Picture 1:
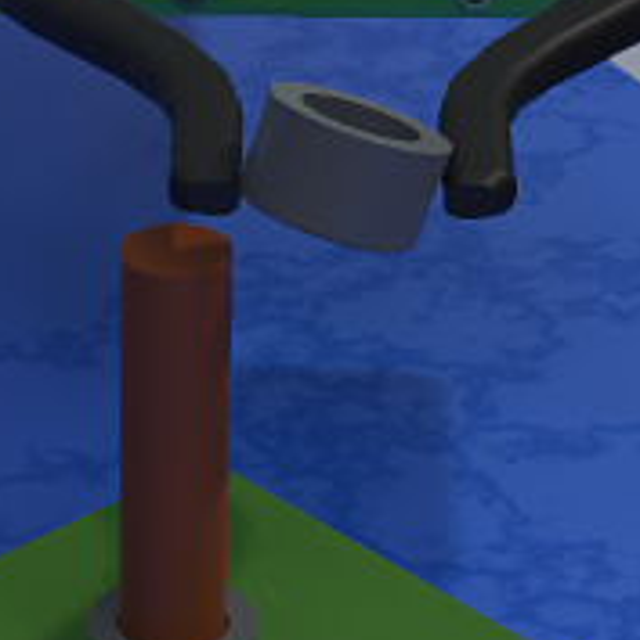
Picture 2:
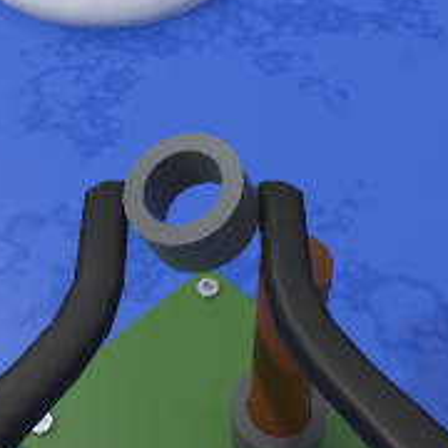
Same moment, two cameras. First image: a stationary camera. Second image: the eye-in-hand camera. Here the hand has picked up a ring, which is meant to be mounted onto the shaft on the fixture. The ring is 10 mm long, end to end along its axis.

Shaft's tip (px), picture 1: (176, 249)
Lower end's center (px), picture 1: (325, 217)
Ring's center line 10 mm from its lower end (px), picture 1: (360, 119)
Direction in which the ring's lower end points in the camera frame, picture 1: [-0.29, 0.86, 0.42]
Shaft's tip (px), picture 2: (296, 261)
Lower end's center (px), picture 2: (203, 218)
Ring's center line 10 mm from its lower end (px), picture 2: (182, 187)
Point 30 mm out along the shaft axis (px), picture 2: (313, 122)
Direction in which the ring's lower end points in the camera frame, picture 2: [0.30, 0.55, 0.78]
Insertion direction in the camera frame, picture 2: [0.00, 0.74, 0.67]
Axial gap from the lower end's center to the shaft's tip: 5.8 mm
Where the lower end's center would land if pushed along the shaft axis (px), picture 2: (203, 241)
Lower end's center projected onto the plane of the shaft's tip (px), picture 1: (323, 270)
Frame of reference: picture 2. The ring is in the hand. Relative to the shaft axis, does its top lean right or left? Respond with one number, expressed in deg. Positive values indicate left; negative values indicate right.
16
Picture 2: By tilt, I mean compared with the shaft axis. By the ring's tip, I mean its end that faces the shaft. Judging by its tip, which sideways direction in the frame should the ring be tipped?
Left
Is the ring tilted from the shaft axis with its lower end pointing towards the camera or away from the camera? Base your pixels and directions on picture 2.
Away
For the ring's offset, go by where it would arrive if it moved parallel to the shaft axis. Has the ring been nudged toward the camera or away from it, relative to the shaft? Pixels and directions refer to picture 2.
Away from it
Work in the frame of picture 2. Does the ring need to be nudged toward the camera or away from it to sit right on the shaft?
Toward it
